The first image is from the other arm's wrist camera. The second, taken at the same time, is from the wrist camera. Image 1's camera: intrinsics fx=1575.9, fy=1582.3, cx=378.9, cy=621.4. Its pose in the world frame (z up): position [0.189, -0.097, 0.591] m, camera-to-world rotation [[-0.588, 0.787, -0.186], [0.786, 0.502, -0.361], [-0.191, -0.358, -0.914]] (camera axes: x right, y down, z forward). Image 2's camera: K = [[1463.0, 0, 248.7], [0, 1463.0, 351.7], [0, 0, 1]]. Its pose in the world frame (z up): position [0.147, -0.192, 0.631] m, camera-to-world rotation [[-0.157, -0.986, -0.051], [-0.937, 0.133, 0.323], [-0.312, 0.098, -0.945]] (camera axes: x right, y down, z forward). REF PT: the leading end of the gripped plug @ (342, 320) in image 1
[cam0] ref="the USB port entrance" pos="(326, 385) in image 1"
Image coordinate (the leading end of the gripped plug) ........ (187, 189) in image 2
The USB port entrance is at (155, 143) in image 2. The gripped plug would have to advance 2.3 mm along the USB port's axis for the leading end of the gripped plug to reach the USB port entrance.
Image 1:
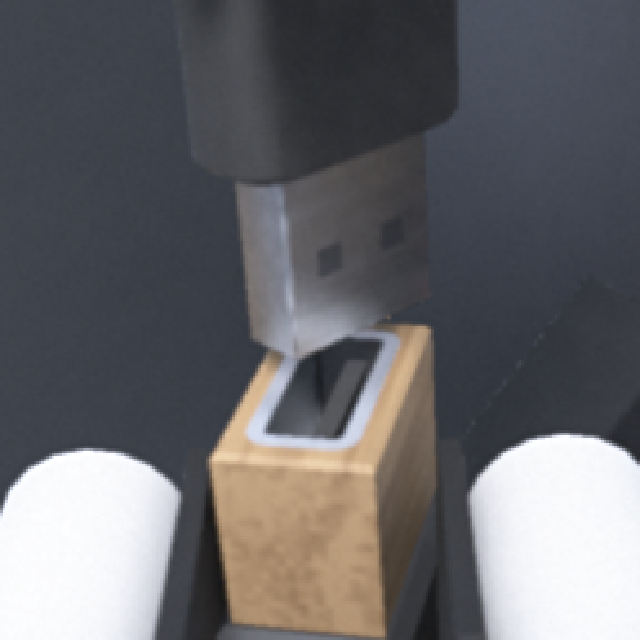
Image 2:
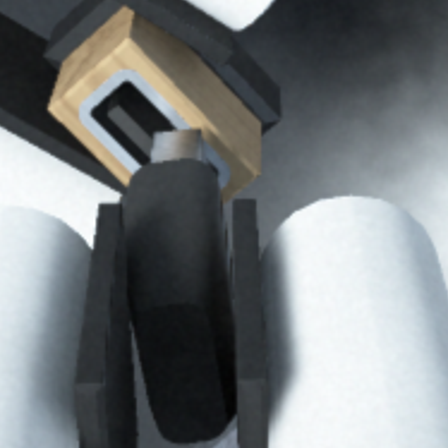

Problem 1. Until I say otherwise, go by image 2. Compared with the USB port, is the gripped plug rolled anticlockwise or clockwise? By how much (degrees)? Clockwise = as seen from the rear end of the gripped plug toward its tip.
34° clockwise
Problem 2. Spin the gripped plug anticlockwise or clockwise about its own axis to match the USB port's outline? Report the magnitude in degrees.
34° anticlockwise
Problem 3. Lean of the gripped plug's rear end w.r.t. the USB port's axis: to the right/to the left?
Right
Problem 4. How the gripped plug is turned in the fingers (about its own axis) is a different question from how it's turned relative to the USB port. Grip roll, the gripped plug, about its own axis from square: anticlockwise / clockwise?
Anticlockwise
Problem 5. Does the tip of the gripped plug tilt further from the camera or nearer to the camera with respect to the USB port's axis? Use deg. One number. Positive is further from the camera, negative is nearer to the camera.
-1
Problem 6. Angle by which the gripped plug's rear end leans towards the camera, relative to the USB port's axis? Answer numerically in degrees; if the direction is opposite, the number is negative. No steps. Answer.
-1
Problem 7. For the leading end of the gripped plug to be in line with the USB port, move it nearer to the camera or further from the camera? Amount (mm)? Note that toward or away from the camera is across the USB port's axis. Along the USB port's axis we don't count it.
3.1 mm nearer
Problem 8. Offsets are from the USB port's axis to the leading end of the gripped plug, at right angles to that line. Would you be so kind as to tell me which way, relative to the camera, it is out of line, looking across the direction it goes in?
Away from the camera
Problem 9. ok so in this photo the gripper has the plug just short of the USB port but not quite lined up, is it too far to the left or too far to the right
too far to the right
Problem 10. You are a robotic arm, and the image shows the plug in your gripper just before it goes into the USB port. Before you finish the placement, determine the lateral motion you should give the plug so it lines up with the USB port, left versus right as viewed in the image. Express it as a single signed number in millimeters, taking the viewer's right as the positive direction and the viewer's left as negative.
-3.4 mm
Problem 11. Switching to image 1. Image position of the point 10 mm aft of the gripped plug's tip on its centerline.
(332, 170)
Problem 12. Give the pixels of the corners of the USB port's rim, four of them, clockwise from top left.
(311, 335), (386, 340), (342, 441), (260, 435)
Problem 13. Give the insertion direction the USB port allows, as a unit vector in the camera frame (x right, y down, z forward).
[0.05, 0.78, 0.63]
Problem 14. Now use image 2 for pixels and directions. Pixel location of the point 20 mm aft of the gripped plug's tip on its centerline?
(184, 300)
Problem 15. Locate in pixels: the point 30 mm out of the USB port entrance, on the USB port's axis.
(131, 303)
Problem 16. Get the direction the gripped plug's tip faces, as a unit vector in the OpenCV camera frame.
[-0.03, -0.54, 0.84]
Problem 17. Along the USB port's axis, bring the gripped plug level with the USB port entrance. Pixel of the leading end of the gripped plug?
(188, 178)
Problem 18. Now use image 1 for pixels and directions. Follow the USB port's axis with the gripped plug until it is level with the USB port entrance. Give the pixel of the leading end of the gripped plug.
(344, 350)
